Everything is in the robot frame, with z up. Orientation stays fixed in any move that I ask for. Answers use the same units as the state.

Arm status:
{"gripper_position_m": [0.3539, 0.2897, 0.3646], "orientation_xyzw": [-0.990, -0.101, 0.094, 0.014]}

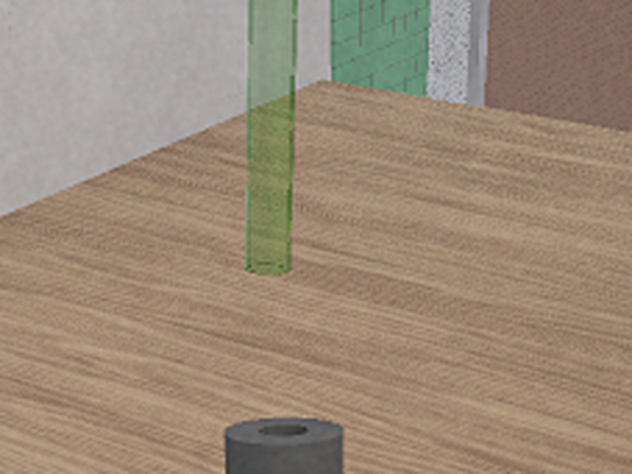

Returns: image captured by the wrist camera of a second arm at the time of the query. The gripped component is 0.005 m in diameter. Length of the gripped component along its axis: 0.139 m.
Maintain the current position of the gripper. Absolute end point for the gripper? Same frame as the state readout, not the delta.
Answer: [0.3539, 0.2897, 0.3646]
